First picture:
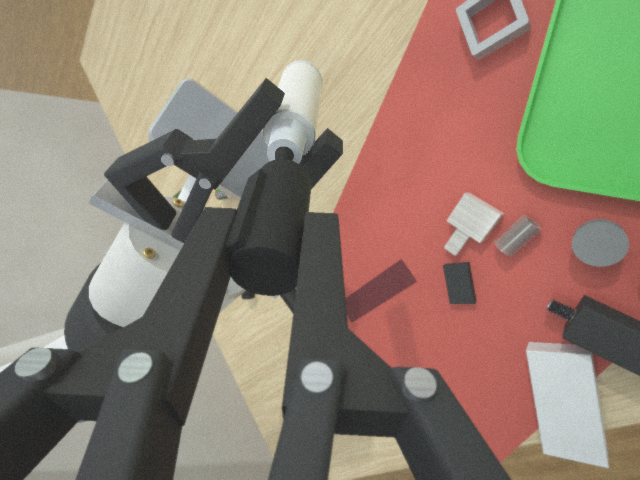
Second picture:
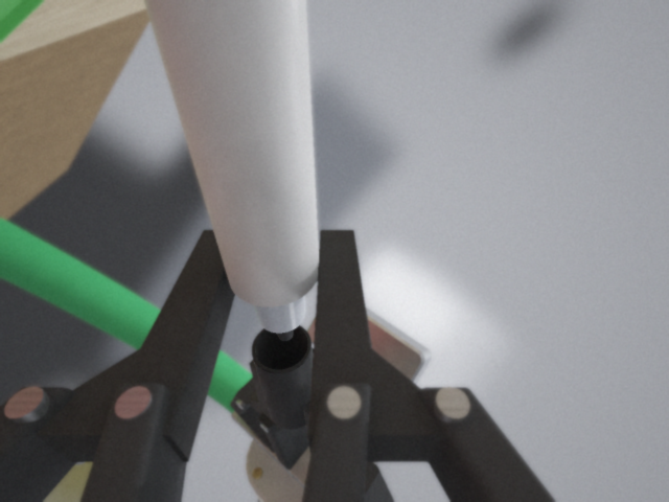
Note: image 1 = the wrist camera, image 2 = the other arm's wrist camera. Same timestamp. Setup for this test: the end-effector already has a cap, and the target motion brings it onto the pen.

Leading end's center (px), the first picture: [284, 182]
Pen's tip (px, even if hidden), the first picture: [280, 169]
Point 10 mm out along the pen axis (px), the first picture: [276, 187]
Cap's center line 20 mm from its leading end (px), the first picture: [275, 225]
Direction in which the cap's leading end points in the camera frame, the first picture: [0.04, -0.68, 0.73]
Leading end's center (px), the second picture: [281, 345]
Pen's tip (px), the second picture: [285, 334]
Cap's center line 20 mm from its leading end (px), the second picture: [288, 380]
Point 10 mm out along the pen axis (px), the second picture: [289, 355]
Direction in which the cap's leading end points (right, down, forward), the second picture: [0.00, -0.73, -0.68]
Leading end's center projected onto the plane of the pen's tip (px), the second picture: [279, 331]
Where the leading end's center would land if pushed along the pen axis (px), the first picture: [287, 171]

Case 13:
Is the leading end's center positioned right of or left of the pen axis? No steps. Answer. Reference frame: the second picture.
Left

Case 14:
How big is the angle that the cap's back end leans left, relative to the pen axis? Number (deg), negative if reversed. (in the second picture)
0

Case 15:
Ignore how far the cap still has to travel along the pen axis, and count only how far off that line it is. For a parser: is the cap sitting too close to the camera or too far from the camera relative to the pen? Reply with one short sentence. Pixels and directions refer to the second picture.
It is too far from the camera.

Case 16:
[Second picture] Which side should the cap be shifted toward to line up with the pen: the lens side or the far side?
the lens side
